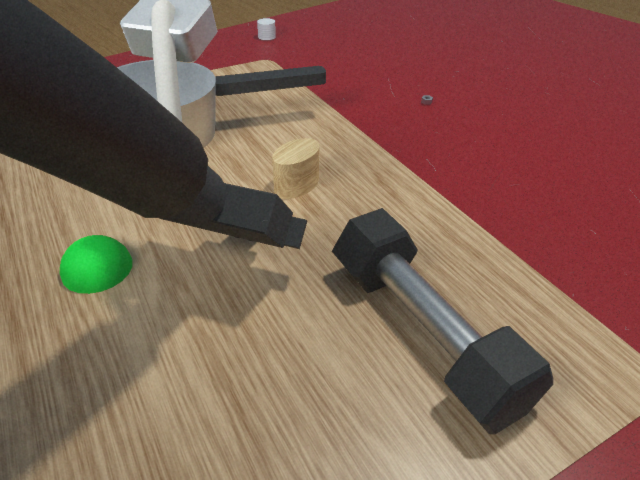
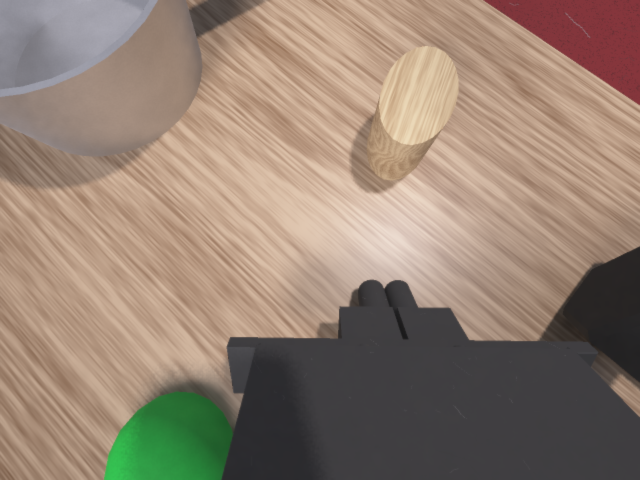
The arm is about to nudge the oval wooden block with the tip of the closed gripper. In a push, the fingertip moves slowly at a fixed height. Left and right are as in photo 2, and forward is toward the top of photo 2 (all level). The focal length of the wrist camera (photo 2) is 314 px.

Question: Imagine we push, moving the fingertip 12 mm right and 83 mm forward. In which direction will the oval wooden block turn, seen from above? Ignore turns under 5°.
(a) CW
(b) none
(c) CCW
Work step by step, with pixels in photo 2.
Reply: The push goes from [383, 292] to [398, 145].
In photo 2, it goes mostly up.
The center of mass is at [407, 118]. Projected to the push's height, it's at [401, 131].
The push's line passes through the center of mass.
Pushing up, through the center of mass, slides it with almost no turn.
Answer: b
